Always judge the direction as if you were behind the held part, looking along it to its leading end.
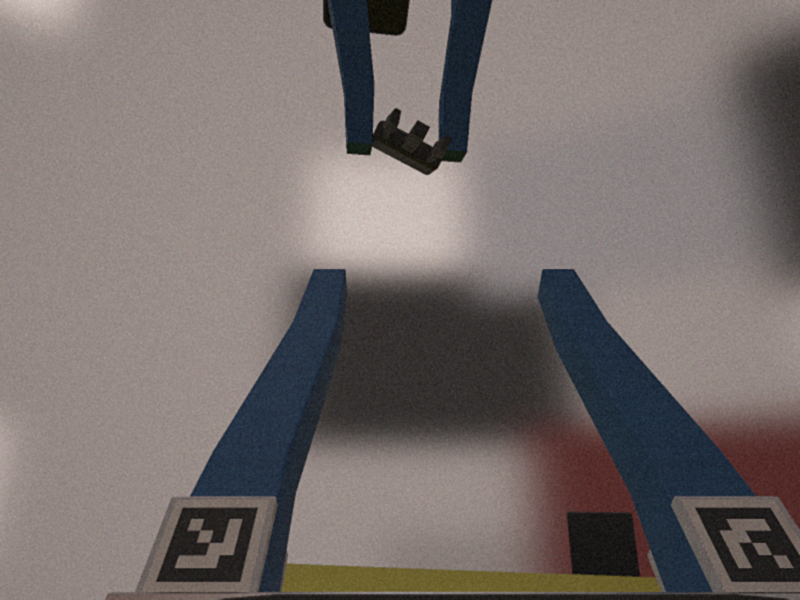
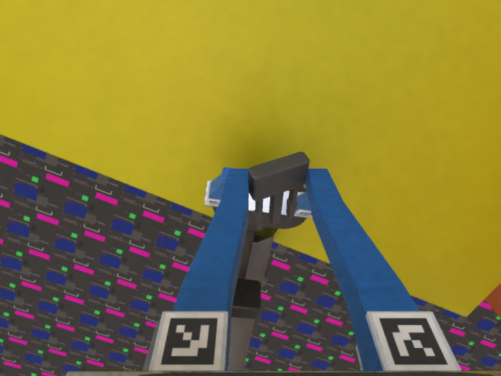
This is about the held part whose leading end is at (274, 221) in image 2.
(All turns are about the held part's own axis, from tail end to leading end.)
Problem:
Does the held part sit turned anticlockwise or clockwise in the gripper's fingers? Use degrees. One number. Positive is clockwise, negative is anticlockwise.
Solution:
-23
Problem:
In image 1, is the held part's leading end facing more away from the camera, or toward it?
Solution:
Toward
